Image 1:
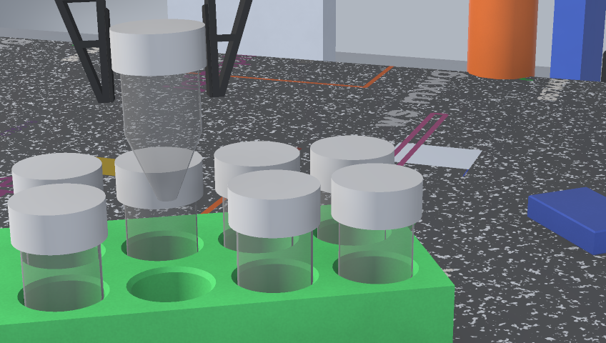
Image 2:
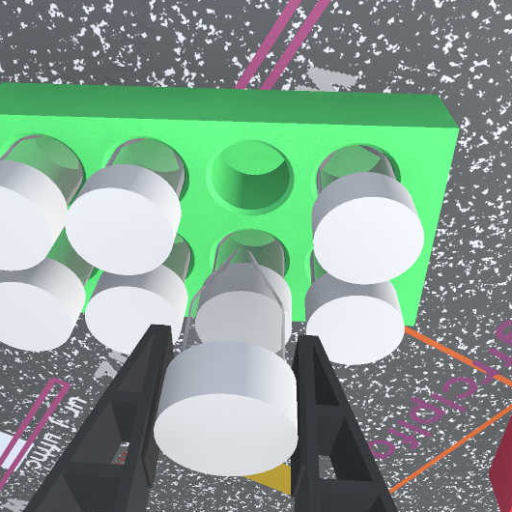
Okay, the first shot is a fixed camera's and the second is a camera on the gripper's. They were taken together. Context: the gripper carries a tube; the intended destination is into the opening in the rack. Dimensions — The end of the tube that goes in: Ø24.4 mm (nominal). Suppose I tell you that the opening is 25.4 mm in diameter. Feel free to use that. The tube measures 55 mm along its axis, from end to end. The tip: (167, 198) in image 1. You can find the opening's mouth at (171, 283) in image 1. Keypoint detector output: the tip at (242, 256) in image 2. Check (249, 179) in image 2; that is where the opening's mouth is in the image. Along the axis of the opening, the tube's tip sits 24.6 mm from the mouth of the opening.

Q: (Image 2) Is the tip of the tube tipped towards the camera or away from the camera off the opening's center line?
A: Towards
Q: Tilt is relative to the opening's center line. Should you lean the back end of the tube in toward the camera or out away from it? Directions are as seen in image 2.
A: toward
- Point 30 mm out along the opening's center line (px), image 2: (243, 236)
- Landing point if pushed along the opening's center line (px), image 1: (170, 269)
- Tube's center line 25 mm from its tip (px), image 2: (236, 322)
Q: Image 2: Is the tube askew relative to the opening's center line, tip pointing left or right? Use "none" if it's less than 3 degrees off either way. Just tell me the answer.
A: none
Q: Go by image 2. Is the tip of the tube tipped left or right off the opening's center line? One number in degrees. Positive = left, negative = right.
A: 1
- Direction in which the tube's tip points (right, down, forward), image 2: [0.03, -0.55, 0.83]
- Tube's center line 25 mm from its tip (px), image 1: (162, 122)
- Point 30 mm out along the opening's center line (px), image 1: (167, 194)
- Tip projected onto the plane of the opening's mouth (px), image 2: (247, 208)
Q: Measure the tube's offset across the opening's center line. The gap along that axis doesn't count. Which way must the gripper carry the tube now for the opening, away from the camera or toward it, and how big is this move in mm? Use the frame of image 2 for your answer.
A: Toward the camera, 11 mm.
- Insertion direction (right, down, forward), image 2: [0.04, -0.52, 0.85]
